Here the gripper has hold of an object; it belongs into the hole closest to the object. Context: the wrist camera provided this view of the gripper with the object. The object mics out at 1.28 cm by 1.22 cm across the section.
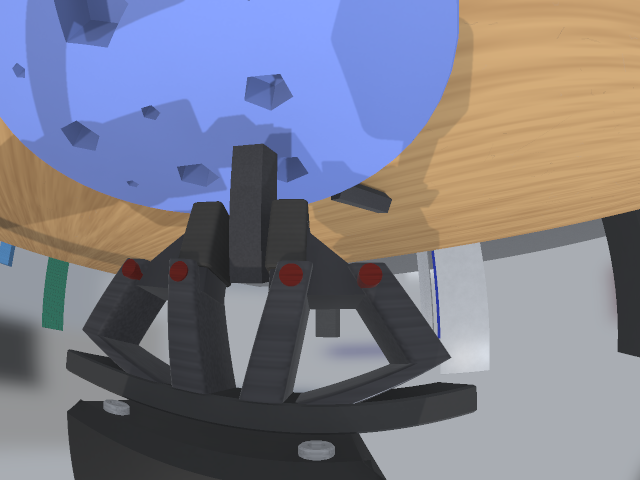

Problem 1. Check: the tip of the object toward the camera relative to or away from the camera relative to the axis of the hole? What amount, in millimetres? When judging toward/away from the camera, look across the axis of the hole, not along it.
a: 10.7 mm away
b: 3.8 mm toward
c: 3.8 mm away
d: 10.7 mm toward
a

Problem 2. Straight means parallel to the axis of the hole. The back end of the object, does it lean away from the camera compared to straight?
Yes

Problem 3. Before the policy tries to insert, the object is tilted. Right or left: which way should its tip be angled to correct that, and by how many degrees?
Right, 5 degrees

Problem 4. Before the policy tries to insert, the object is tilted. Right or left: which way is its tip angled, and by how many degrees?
Left, 5 degrees
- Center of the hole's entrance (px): (267, 92)
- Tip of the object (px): (253, 152)
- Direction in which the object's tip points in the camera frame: [-0.02, -1.00, 0.05]
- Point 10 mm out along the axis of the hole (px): (262, 117)
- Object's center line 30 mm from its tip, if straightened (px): (240, 263)
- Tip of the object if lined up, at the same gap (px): (260, 127)
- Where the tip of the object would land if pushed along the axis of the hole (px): (259, 118)
